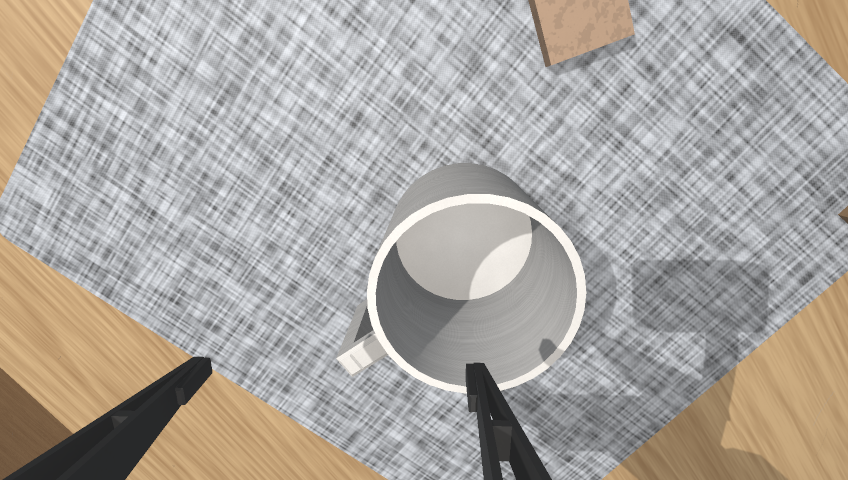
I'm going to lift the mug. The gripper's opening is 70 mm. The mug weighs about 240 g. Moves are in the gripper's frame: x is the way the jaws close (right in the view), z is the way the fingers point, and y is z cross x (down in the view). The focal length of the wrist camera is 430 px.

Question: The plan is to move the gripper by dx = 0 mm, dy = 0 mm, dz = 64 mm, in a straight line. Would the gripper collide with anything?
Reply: No
